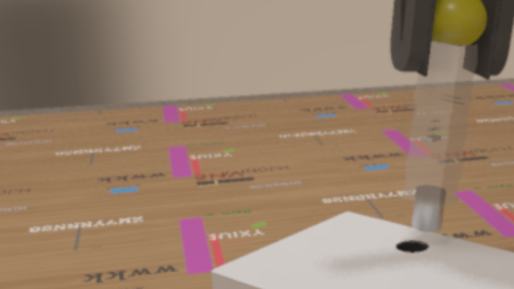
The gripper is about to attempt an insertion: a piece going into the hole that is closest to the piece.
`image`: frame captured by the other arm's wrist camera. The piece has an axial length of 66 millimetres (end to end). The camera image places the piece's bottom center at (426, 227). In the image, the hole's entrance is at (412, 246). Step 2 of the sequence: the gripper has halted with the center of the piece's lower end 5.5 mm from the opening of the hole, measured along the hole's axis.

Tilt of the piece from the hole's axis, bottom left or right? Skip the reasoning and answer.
Left
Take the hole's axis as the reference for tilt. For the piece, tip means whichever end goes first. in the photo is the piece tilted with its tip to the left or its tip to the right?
left
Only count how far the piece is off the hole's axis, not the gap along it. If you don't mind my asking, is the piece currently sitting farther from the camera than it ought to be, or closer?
farther
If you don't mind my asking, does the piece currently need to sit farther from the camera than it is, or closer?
closer
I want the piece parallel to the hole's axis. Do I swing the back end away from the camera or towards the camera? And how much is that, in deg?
1 deg towards
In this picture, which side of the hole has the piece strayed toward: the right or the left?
It has strayed toward the right.
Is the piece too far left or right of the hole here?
right
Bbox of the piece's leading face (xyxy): [412, 222, 440, 232]
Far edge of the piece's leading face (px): (426, 222)
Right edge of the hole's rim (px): (427, 246)
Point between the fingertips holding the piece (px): (445, 72)
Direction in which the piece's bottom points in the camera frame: [-0.10, 0.93, 0.36]
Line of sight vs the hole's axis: 68 deg
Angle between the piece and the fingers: 0 deg
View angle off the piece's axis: 70 deg
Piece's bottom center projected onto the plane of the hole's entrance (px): (426, 244)
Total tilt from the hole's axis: 6 deg
